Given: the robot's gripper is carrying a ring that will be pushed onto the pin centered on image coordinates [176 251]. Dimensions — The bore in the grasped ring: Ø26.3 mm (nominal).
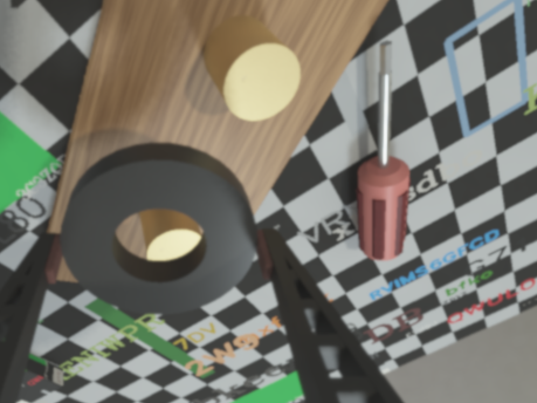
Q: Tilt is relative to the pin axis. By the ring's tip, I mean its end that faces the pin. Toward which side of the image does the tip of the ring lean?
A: Right
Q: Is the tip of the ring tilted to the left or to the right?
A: The tip is tilted to the right.
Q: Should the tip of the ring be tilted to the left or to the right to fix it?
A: The tip should be tilted to the left.
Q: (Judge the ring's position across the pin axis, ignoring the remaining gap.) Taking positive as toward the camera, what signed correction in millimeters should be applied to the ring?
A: -28.6 mm
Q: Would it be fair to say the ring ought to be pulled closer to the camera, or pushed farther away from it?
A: pushed
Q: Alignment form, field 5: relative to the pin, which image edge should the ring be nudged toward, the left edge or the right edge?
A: Right edge
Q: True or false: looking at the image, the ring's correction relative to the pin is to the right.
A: True
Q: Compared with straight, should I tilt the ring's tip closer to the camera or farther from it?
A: Closer to the camera.
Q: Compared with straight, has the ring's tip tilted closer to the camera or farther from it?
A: Farther from the camera.
